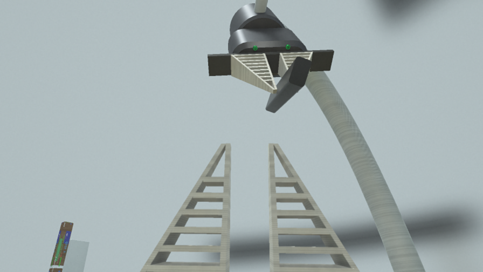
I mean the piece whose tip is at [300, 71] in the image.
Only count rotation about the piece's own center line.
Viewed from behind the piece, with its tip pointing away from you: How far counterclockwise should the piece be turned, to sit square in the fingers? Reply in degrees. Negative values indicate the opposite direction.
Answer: -23

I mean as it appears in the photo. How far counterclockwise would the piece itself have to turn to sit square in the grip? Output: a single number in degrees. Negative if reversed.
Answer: 23

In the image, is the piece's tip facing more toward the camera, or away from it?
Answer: Toward

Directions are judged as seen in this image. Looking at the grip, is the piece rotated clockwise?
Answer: Yes
